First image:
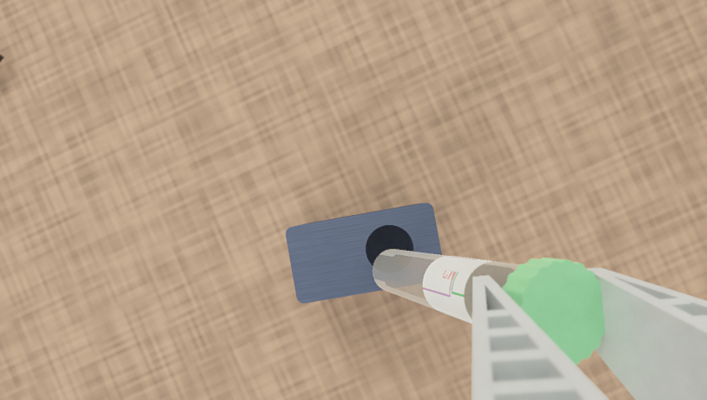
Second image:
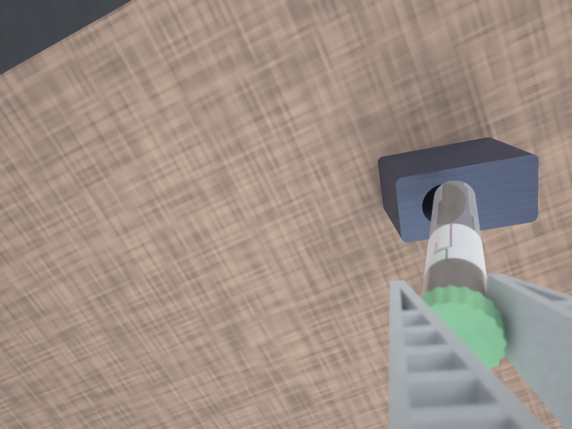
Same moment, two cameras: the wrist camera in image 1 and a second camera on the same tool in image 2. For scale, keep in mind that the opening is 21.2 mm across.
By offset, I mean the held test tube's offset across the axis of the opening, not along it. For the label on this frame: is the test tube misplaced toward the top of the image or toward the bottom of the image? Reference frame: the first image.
Bottom
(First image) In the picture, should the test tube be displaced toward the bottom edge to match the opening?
No
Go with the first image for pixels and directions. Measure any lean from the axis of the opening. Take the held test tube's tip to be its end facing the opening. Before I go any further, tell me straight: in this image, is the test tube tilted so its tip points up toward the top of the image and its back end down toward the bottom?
No
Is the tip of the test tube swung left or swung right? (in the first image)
It's swung left.
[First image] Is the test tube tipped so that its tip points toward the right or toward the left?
Its tip points toward the left.
